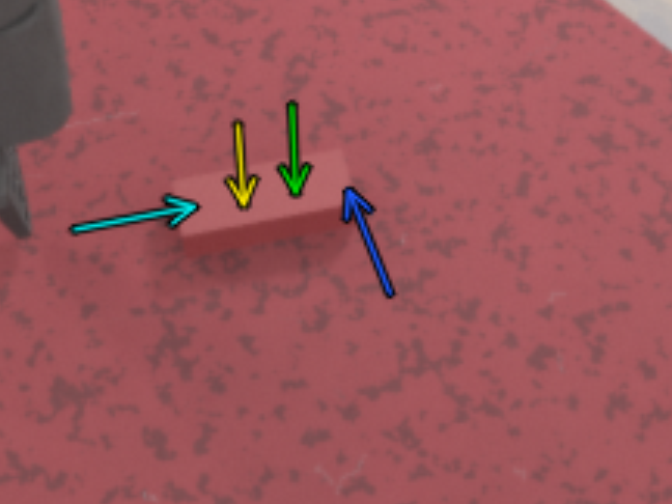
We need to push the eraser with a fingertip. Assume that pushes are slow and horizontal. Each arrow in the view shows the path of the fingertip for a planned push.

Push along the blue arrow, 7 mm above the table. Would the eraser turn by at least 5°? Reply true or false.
true
